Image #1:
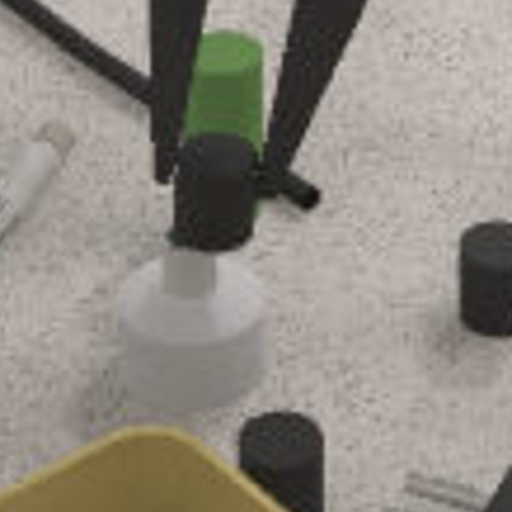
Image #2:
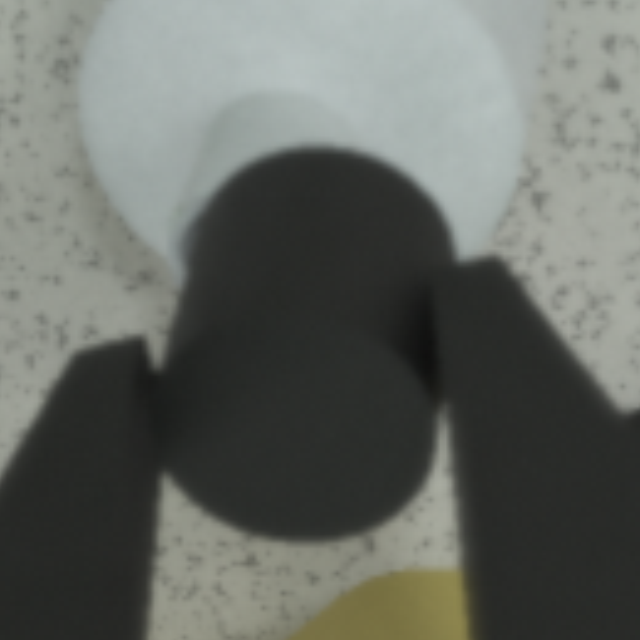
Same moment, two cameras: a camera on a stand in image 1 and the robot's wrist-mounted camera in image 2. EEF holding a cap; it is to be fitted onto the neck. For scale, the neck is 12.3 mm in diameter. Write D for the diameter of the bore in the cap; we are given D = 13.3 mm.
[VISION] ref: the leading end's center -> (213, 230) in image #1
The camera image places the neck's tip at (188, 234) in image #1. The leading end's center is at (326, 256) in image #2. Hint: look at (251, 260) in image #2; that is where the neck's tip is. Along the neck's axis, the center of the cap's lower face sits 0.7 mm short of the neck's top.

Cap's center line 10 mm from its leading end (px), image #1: (215, 192)
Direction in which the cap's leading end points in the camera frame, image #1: [-0.05, 0.91, 0.42]
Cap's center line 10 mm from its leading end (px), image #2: (309, 341)
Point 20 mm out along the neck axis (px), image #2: (188, 441)
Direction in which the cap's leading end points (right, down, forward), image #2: [0.11, -0.58, 0.81]
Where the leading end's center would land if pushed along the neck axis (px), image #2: (327, 250)
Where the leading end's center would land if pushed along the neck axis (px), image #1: (213, 233)

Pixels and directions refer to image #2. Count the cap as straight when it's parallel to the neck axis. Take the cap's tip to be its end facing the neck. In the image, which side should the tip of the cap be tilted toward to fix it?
Right

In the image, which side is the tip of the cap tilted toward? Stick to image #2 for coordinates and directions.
Left

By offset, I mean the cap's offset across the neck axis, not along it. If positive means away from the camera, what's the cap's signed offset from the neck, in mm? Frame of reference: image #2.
-3 mm

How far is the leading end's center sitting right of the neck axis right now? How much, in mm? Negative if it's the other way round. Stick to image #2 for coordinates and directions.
+5

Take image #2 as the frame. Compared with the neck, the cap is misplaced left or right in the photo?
Right

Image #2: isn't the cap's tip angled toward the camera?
no

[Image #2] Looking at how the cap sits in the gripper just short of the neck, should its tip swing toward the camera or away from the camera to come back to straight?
Its tip should swing 2.2° toward the camera.

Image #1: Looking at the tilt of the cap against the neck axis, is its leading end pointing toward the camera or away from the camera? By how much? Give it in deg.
0.0°
